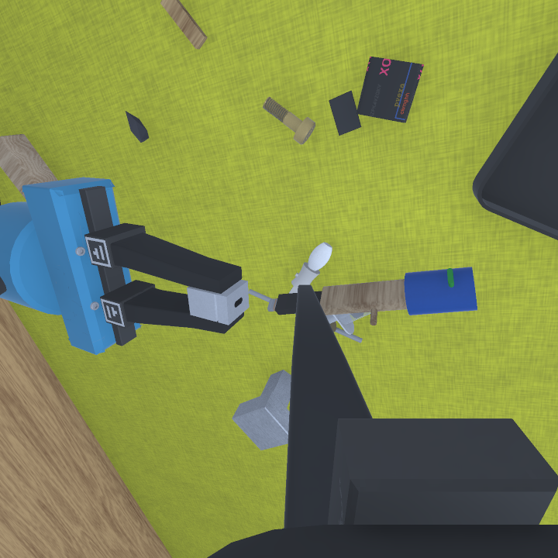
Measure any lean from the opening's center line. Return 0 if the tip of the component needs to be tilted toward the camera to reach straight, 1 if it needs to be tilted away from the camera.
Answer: 0
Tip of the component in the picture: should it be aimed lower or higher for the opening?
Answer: higher
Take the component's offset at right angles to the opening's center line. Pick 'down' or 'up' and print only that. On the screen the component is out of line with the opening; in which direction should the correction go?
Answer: down
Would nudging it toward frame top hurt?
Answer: Yes
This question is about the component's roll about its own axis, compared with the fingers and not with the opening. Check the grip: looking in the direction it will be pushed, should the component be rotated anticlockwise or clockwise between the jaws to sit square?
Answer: It should be rotated clockwise between the jaws.
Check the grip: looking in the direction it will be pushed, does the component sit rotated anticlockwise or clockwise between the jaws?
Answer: It sits rotated anticlockwise between the jaws.
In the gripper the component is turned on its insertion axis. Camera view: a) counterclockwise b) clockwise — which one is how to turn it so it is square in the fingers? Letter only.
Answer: b
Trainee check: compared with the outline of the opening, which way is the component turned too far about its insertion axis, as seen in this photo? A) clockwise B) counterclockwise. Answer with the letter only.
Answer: B
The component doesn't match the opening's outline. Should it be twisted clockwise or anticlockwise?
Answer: clockwise
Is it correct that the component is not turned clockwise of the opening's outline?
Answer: Yes
